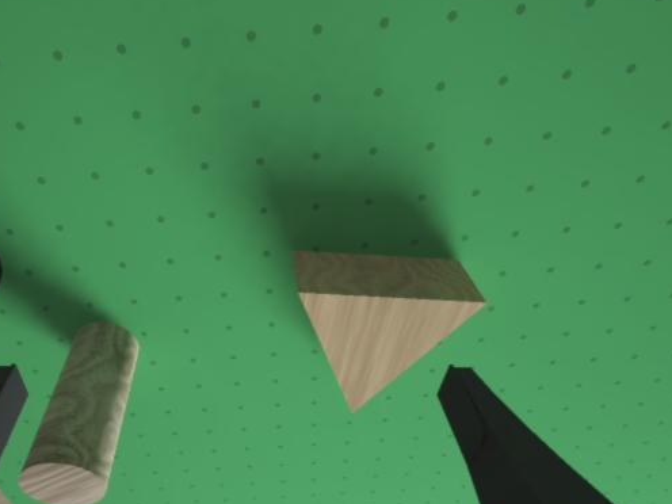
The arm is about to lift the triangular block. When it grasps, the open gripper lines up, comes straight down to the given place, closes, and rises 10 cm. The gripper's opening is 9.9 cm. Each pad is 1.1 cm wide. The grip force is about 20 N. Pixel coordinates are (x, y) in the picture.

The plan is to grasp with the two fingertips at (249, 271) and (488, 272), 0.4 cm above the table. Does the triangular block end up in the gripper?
Yes
